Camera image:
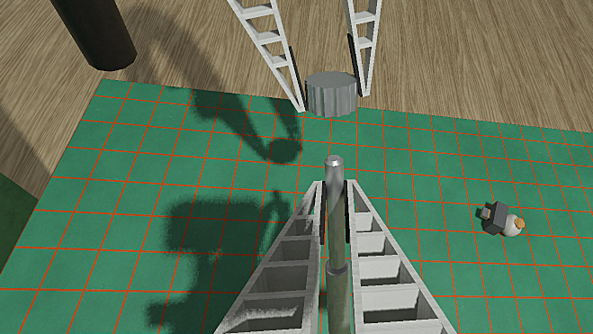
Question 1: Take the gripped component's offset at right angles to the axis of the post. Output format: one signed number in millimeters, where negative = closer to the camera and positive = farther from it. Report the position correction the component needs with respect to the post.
-48.8
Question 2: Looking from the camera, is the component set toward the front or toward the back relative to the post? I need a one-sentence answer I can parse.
It is set toward the back.
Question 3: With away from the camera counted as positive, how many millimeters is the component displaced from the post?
48.8 mm
